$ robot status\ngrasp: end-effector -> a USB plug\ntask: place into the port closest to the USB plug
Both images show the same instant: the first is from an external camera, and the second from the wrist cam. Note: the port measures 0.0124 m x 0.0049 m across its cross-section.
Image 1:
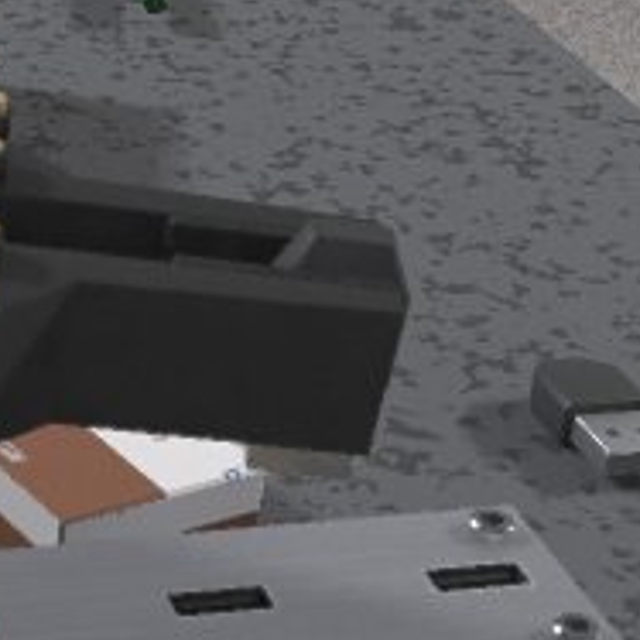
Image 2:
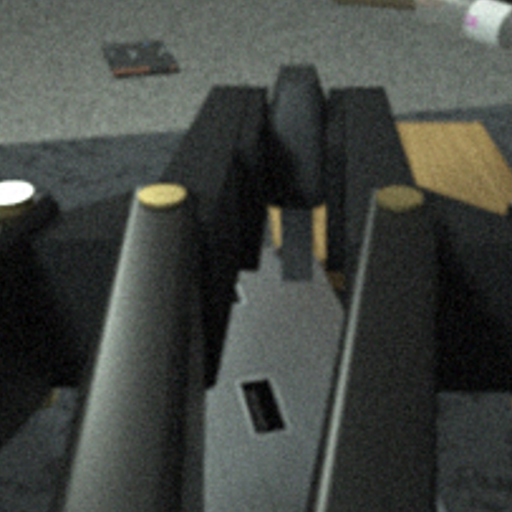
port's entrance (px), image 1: [220, 601]
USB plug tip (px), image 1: [296, 467]
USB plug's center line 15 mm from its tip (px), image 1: [324, 349]
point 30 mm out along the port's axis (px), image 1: [252, 384]
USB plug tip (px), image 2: [298, 263]
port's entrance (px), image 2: [262, 405]
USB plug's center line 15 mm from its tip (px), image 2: [297, 169]
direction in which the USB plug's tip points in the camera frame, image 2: [-0.01, 0.92, 0.38]
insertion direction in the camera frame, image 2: [-0.04, 0.90, 0.44]
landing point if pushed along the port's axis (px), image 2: [295, 382]
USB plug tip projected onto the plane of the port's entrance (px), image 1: [270, 627]

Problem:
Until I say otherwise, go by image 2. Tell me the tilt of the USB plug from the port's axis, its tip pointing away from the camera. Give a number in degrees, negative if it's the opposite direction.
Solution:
-4

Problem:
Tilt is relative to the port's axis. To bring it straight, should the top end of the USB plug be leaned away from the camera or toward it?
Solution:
Lean it 4 degrees toward the camera.

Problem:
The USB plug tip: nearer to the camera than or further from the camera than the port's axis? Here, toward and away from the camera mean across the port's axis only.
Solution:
further

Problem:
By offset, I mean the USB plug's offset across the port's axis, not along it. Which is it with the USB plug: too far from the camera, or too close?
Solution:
Too far from the camera, 5.5 mm.

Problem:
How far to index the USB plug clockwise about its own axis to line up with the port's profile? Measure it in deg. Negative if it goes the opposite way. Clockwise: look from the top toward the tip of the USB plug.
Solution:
-17

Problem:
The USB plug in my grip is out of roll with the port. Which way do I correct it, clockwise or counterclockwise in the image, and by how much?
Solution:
Counterclockwise, by 17°.

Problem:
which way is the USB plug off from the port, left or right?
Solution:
right

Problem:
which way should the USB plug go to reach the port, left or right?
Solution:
left
